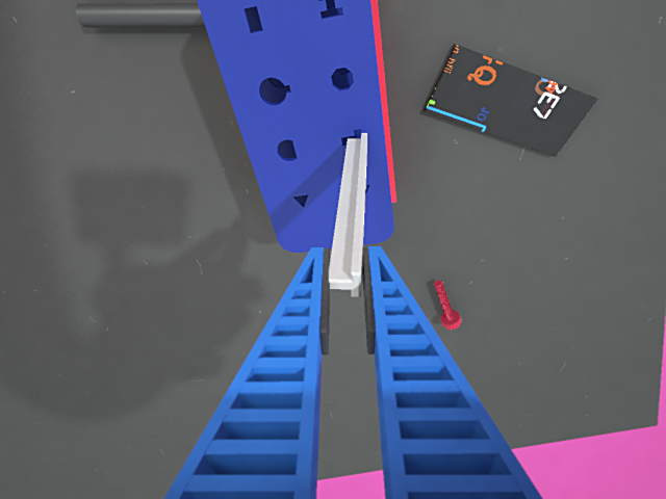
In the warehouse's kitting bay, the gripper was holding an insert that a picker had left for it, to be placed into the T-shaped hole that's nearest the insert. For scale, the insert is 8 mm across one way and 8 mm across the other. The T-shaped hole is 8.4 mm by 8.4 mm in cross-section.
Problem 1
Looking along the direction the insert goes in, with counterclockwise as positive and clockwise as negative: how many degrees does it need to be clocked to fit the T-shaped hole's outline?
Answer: 8°
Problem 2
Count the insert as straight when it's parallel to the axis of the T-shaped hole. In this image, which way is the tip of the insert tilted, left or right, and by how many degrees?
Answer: Right, 3 degrees
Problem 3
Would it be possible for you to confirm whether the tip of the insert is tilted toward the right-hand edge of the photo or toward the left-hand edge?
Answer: It is tilted toward the right-hand edge.
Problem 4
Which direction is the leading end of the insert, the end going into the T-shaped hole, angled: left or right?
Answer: right
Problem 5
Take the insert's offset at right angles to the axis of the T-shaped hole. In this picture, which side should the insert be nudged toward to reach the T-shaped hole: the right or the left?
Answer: It should be nudged toward the left.
